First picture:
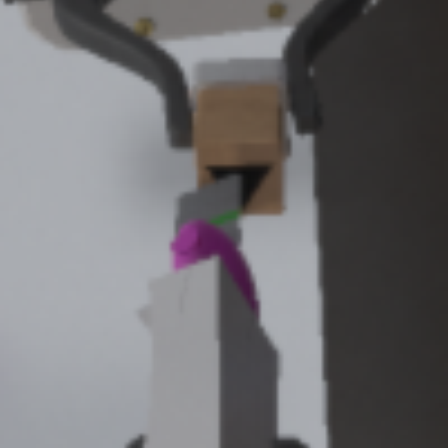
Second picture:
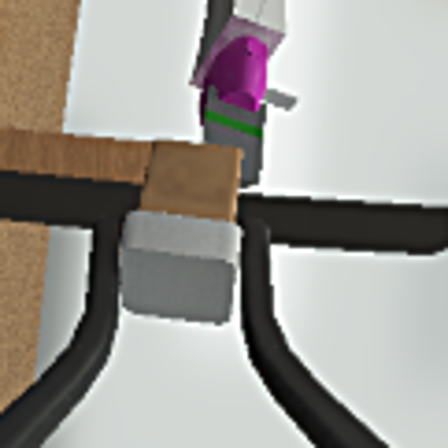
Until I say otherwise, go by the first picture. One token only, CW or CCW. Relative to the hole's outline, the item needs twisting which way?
CW
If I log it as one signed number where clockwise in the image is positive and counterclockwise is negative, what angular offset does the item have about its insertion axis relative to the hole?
-21°
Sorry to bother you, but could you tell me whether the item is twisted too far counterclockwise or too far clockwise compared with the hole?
Counterclockwise
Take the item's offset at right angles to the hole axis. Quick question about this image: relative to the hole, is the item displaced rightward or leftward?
It's displaced leftward.
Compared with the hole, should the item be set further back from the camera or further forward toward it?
Further forward
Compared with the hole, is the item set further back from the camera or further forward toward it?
Further back
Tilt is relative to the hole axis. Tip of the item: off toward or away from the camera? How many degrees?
Away, 3°
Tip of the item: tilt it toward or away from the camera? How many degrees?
Toward, 3°
